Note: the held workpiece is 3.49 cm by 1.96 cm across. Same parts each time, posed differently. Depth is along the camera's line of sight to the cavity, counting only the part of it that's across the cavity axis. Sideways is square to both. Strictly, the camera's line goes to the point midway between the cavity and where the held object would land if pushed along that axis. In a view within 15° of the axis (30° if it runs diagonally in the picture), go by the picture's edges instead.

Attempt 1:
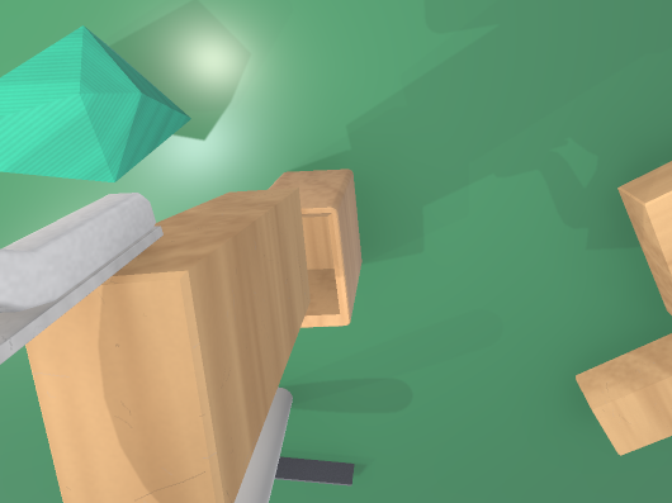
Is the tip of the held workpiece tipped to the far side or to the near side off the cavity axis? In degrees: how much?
11.8° to the far side
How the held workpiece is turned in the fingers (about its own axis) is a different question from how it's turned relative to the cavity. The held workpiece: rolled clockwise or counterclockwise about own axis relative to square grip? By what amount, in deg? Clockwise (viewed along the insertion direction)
0.4° clockwise
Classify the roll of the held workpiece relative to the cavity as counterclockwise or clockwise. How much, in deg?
0.0°

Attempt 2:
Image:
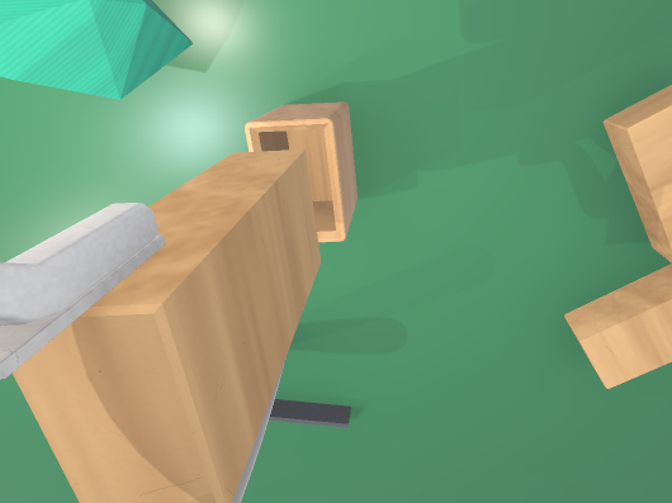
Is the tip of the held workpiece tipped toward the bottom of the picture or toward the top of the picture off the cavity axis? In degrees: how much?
0.0°
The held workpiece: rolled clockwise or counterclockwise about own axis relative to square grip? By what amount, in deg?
0.0°
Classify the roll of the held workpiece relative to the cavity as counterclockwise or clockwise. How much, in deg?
0.0°

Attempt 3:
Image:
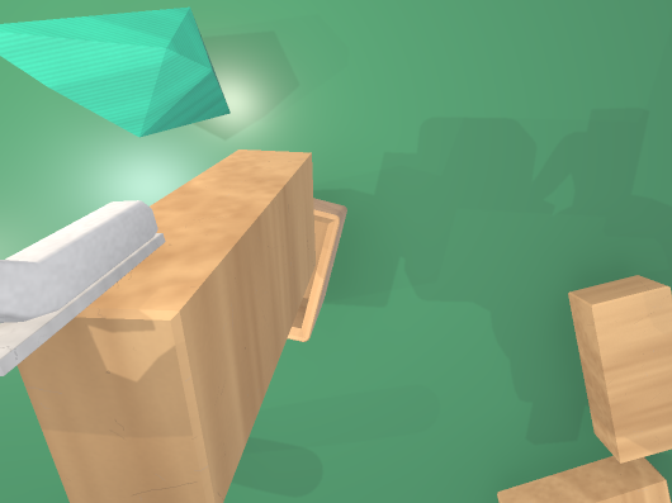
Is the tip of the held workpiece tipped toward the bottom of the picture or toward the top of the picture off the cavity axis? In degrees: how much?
17.6° up
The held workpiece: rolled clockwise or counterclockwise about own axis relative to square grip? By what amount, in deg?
5.5° clockwise
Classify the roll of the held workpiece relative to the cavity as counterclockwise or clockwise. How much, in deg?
13.0° counterclockwise

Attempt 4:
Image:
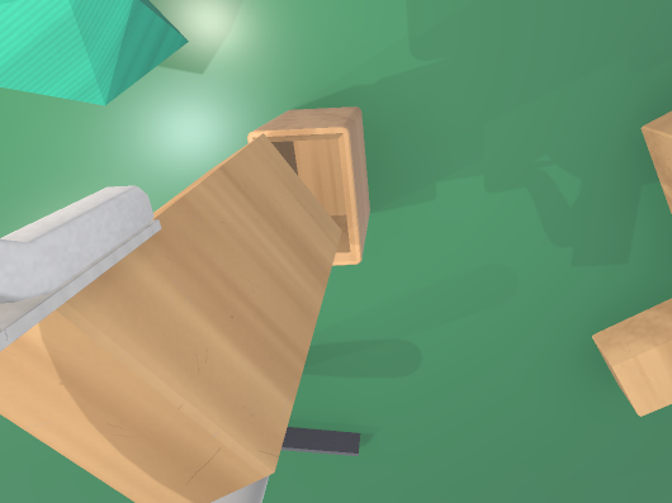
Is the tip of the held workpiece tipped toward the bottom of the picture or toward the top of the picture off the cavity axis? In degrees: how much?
2.4° up
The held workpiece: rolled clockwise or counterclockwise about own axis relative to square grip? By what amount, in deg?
30.0° counterclockwise
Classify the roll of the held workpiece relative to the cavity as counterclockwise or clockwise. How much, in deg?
30.0° counterclockwise

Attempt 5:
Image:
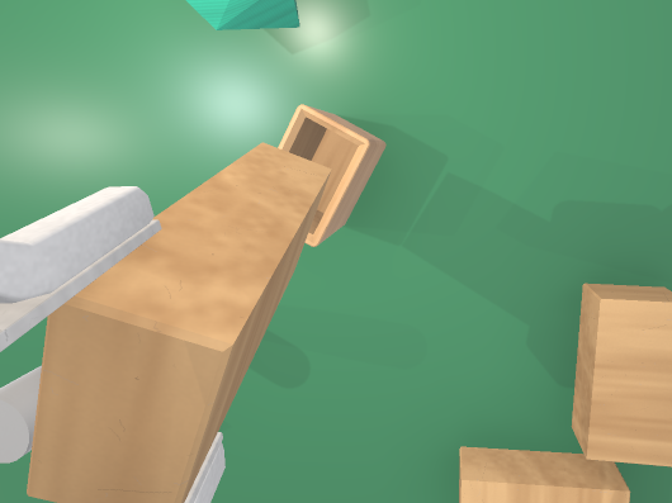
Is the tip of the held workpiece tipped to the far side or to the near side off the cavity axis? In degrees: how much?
1.8° to the far side
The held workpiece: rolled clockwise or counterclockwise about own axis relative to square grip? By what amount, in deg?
25.4° clockwise
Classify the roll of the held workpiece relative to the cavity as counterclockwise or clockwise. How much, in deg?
5.0° counterclockwise

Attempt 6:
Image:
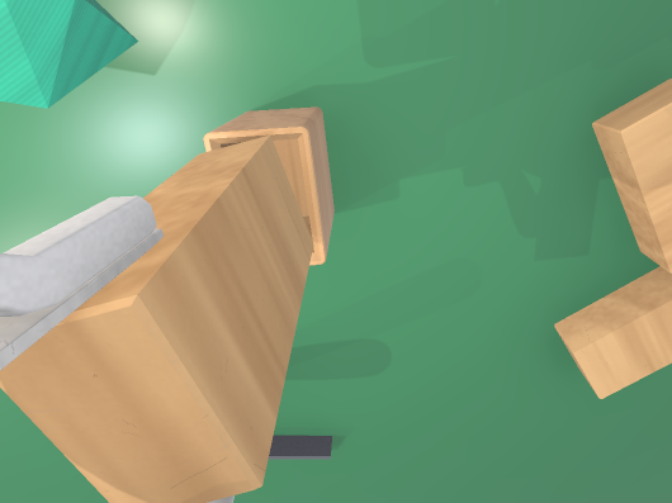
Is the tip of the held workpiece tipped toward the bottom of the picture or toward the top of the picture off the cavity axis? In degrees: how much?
2.5° up
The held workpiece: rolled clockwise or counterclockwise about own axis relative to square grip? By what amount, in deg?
11.3° counterclockwise
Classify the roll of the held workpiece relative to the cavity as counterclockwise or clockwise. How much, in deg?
11.3° counterclockwise
